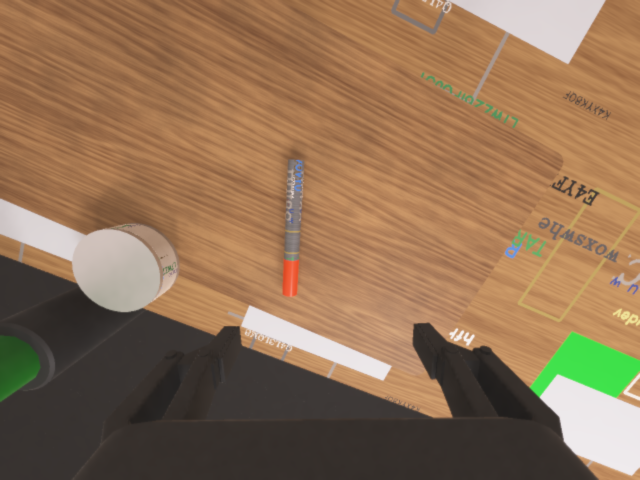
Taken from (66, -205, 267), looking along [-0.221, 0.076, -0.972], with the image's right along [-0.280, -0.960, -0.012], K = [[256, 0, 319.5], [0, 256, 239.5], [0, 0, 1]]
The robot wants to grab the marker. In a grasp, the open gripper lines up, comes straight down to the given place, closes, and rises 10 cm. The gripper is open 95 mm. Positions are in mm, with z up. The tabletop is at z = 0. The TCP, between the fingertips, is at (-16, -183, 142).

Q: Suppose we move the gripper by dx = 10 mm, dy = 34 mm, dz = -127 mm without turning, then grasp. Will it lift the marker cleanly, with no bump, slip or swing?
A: No.

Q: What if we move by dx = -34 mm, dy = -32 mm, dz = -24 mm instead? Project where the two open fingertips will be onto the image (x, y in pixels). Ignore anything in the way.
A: (314, 346) and (458, 344)

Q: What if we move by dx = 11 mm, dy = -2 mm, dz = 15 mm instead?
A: (228, 333) and (422, 330)
